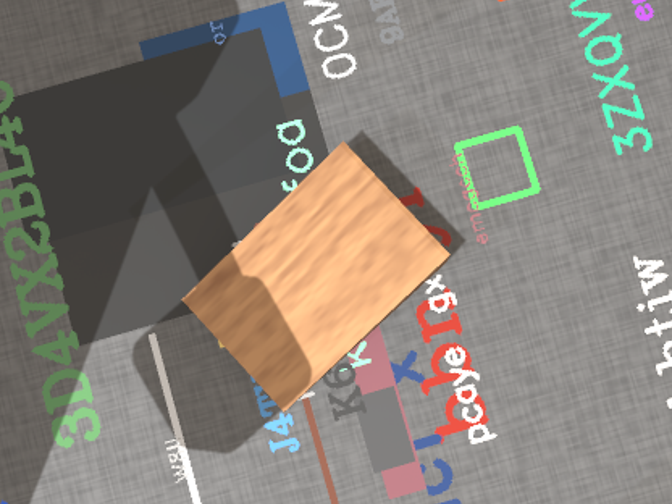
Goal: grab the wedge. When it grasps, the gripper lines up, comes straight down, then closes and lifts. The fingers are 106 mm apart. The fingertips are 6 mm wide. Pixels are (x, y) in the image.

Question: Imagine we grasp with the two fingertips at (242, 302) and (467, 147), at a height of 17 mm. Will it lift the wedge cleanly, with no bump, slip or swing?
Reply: No.
